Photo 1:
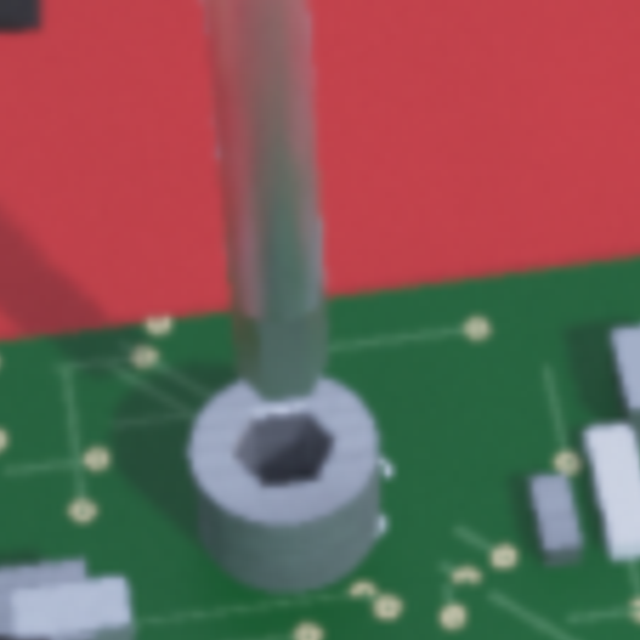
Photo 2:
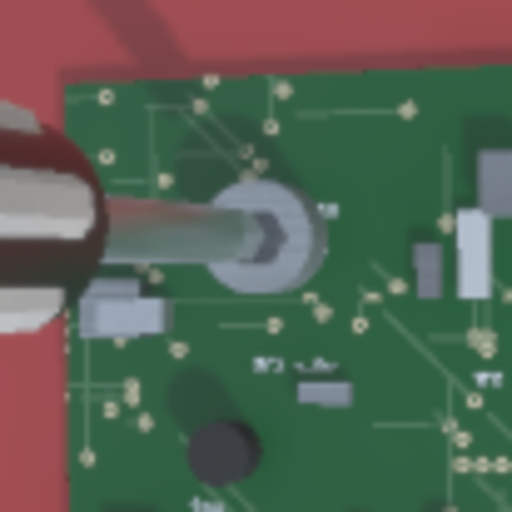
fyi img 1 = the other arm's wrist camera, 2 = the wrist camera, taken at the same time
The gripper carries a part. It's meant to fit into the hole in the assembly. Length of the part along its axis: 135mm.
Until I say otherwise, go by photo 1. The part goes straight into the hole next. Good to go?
Yes. It's lined up and straight, so guide it straight in.
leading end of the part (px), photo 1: (283,371)
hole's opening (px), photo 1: (283,446)
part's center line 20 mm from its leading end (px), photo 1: (269,190)
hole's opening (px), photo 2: (255,237)
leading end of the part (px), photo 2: (238,235)
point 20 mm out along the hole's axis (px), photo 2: (210,234)
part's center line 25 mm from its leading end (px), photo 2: (178,232)
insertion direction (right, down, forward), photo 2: [0.37, 0.01, 0.93]
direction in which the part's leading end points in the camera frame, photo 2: [0.37, 0.01, 0.93]
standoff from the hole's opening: 9 mm
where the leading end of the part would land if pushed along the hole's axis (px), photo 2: (257,236)
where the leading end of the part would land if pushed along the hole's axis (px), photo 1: (288,445)
